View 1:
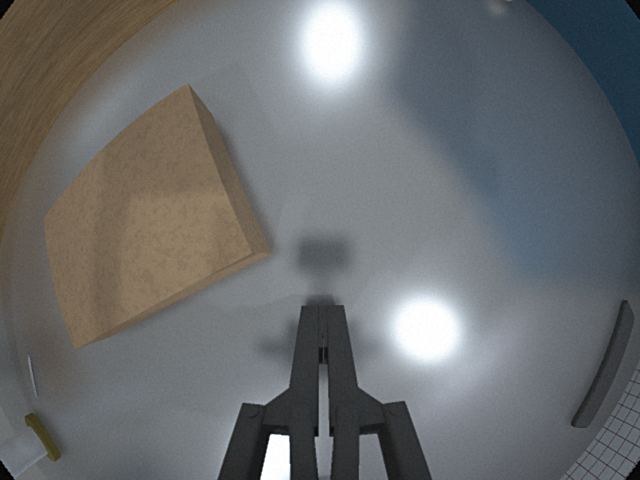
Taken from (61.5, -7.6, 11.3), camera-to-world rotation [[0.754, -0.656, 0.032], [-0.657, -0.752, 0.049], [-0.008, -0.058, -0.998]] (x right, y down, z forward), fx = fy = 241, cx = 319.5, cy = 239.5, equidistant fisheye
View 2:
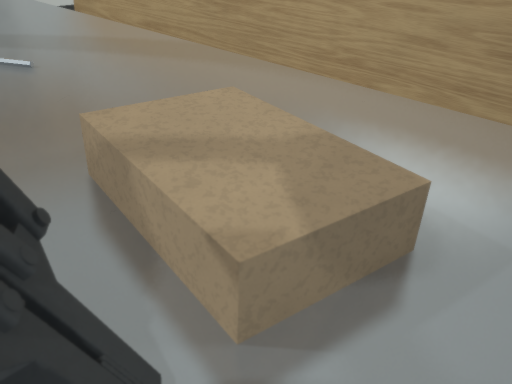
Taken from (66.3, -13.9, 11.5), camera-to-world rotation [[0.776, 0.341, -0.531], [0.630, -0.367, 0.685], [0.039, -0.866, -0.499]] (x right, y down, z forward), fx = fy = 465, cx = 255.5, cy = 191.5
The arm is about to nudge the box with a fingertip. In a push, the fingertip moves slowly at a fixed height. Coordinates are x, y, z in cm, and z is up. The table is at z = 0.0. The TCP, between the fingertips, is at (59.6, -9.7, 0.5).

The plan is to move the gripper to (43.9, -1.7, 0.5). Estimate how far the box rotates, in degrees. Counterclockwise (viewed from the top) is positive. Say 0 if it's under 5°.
0
